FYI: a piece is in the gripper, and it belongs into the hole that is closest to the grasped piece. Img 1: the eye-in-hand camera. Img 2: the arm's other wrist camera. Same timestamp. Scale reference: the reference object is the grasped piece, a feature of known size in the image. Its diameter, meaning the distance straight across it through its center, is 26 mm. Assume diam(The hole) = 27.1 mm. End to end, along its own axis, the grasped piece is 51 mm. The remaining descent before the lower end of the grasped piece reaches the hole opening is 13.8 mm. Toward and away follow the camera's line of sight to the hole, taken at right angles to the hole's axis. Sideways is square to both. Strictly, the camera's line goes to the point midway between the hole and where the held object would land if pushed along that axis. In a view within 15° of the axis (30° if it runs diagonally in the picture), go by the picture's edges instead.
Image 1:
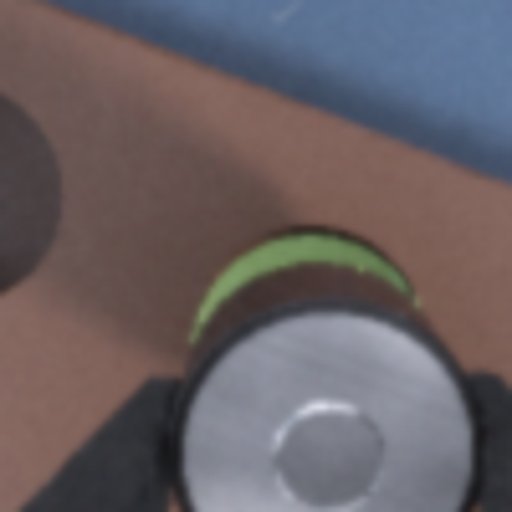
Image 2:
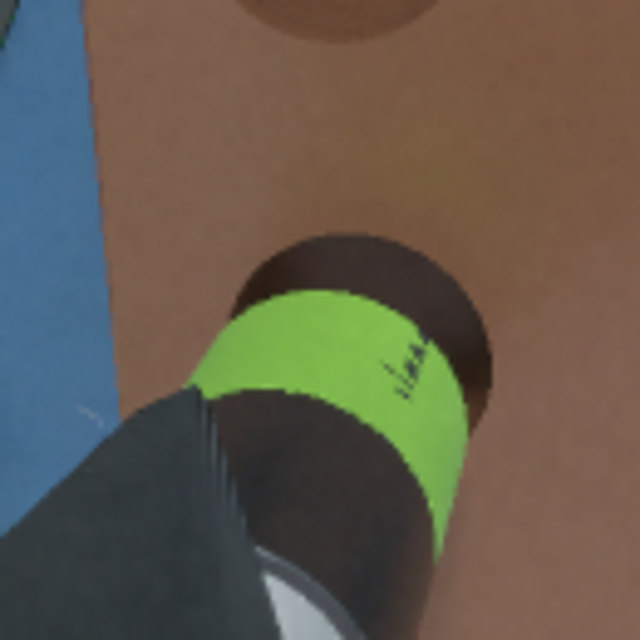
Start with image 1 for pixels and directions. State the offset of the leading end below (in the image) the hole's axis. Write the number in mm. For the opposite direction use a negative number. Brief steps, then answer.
Leading end at x=310, y=352, hole at x=310, y=338
Gap along the axis ≈ 13.8 mm
Pushed straight in, it lands at x=310, y=337
Its miss has a component of 1.3 px toward the top of the picture
Scale that way ≈ 8.32 px/mm
Offset = 1.3 / 8.32 = 0.2 mm
=> -0.2
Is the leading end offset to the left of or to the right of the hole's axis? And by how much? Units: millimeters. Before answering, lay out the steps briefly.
Leading end at x=310, y=352, hole at x=310, y=338
Gap along the axis ≈ 13.8 mm
Pushed straight in, it lands at x=310, y=337
Its miss has a component of 0.5 px right
Scale that way ≈ 8.43 px/mm
Offset = 0.5 / 8.43 = 0.1 mm
=> 0.1 mm right
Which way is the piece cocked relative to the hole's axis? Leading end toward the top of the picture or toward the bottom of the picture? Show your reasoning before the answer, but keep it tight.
Leading end at x=310, y=352
50 mm back along its center line: x=328, y=455
If it were straight, that would be at x=306, y=431
The difference has a component of 24.5 px toward the bottom of the picture
At about 12.03 px/mm, that's 24.5 / 12.03 = 2.0 mm
Its tail end leans asin(2.0 / 50) = 2° that way, so its leading end points toward the top of the picture
=> up
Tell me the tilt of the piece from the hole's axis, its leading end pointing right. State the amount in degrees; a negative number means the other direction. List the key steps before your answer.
Leading end at x=310, y=352
50 mm back along its center line: x=328, y=455
If it were straight, that would be at x=306, y=431
The difference has a component of 21.5 px right
At about 12.38 px/mm, that's 21.5 / 12.38 = 1.7 mm
Its tail end leans asin(1.7 / 50) = 2° that way, so its leading end points left
=> -2
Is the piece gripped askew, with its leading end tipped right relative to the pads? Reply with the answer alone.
no
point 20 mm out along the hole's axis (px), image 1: x=309, y=361
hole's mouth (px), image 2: x=356, y=360
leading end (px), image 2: x=328, y=421
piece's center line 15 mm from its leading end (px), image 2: x=298, y=490
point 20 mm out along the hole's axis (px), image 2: x=316, y=451
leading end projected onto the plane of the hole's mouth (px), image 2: x=355, y=360
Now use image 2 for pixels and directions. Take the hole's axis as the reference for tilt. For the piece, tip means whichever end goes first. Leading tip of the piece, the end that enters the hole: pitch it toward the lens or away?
Toward the lens
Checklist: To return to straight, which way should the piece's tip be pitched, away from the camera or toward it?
The tip should be pitched 3° toward the camera.
